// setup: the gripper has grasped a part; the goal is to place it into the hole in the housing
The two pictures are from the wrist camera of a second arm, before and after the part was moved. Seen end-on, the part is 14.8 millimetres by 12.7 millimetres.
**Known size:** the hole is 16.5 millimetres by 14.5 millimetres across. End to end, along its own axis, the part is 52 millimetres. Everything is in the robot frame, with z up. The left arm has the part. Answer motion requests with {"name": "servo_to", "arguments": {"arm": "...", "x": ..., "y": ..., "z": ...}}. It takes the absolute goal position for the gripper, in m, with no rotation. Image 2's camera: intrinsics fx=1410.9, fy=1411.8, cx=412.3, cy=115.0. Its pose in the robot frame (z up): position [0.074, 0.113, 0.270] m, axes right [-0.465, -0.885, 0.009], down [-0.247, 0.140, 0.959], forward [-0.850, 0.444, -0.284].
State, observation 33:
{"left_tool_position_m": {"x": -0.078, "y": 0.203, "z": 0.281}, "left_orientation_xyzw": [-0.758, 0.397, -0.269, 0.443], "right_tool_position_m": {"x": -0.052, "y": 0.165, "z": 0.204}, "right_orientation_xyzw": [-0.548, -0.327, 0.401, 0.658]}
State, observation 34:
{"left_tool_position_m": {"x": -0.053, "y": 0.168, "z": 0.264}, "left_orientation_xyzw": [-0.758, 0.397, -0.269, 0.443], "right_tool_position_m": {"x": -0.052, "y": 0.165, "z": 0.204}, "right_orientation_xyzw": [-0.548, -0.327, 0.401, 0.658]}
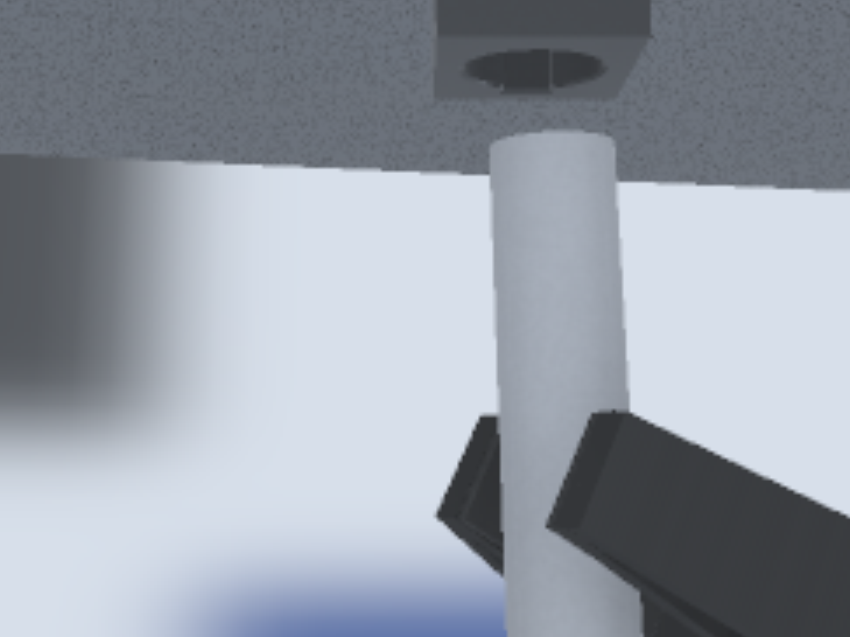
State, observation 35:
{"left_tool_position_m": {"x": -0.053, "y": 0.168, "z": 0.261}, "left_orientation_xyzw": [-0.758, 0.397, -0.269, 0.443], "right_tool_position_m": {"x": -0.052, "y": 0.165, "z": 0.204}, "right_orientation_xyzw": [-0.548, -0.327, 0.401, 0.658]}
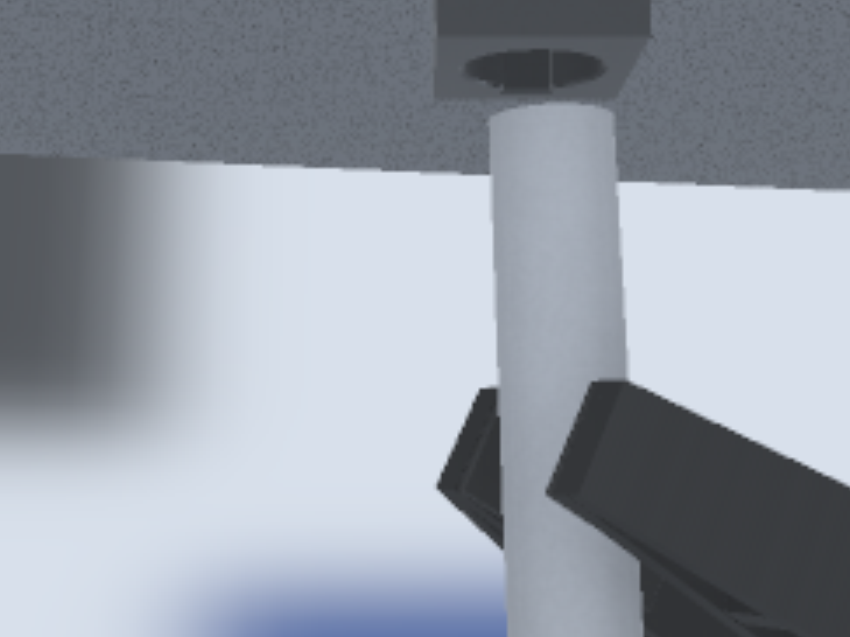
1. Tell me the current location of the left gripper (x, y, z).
{"x": -0.053, "y": 0.168, "z": 0.261}
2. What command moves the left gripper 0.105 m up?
{"name": "servo_to", "arguments": {"arm": "left", "x": -0.053, "y": 0.168, "z": 0.366}}
